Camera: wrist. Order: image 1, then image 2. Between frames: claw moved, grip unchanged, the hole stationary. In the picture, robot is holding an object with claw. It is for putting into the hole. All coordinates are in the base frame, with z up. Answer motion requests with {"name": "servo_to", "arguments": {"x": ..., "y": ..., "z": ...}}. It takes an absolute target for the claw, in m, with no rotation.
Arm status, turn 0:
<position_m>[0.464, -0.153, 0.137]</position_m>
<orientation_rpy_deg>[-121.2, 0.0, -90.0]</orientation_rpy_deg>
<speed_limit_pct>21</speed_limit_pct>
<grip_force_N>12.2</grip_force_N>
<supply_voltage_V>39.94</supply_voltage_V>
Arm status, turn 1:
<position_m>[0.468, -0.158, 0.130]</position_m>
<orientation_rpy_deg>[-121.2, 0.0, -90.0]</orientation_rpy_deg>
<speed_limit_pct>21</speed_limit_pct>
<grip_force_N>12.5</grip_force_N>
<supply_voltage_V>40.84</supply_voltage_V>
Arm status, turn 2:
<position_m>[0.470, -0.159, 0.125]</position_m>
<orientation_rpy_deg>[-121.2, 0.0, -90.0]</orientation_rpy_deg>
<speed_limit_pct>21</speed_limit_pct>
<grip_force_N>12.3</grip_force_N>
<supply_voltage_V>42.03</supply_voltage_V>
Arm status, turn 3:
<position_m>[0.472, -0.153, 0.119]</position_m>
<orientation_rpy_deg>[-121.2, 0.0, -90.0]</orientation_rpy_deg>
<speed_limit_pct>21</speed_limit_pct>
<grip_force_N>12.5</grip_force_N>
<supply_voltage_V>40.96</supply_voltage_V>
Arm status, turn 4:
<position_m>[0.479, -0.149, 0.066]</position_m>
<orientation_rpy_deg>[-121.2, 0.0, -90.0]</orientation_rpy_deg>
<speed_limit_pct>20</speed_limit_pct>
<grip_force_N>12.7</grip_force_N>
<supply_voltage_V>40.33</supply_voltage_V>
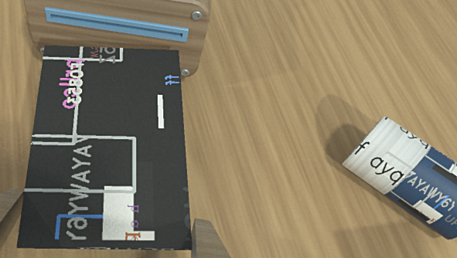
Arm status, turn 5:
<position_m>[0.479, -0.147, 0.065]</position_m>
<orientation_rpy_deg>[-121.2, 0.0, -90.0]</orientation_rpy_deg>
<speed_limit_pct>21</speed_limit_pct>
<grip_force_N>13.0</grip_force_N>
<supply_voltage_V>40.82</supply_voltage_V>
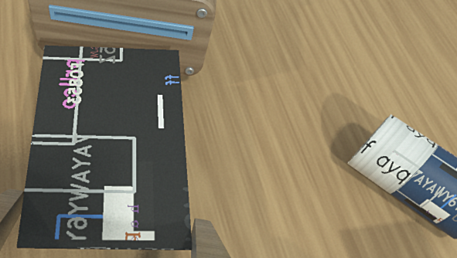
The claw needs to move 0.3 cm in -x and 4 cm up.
{"name": "servo_to", "arguments": {"x": 0.476, "y": -0.147, "z": 0.105}}

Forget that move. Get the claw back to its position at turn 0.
{"name": "servo_to", "arguments": {"x": 0.464, "y": -0.153, "z": 0.137}}
